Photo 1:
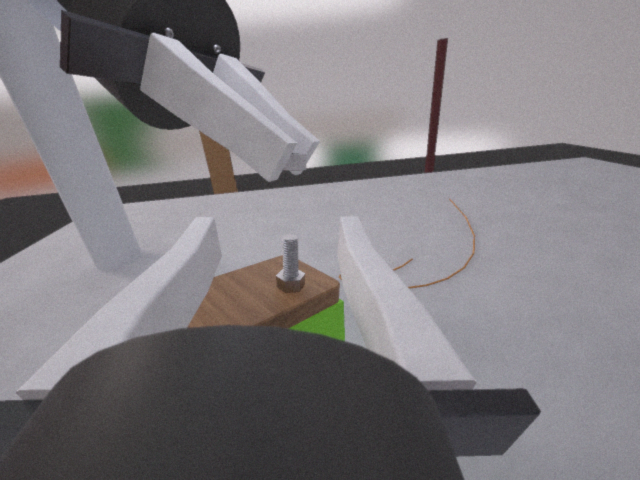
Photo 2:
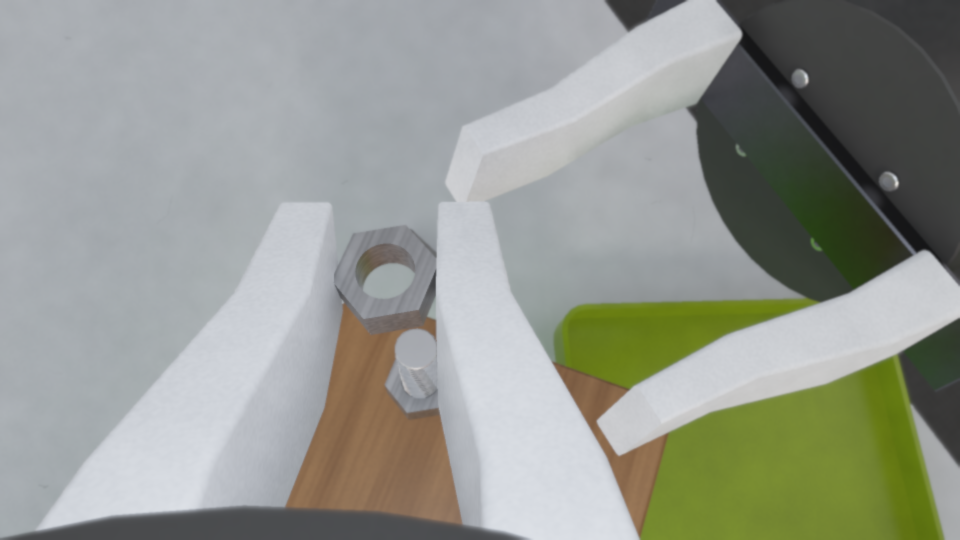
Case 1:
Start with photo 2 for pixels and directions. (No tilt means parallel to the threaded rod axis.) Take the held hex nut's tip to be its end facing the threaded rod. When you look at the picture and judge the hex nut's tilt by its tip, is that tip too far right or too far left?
The tip is too far right.

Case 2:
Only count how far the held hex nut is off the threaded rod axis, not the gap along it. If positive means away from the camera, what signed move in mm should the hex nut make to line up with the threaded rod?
+1.0 mm

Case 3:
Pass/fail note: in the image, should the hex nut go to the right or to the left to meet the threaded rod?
To the right
